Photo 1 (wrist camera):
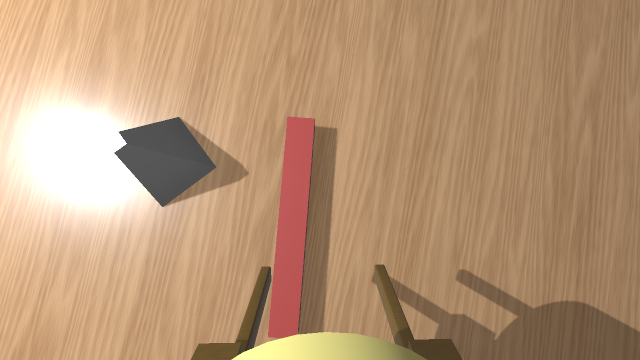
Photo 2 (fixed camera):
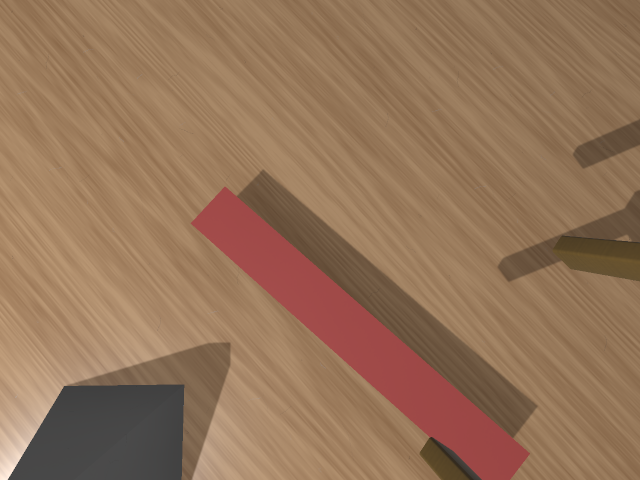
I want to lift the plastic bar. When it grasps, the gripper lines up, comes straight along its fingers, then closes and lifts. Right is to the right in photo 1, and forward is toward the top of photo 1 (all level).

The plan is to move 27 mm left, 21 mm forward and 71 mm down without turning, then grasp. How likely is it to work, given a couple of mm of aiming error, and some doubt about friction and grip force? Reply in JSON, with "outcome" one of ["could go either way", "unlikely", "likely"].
{"outcome": "likely"}

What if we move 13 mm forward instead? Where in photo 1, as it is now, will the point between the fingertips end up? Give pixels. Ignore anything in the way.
[322, 249]

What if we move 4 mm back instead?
[322, 280]

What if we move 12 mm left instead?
[302, 272]

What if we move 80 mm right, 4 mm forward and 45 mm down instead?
[433, 255]
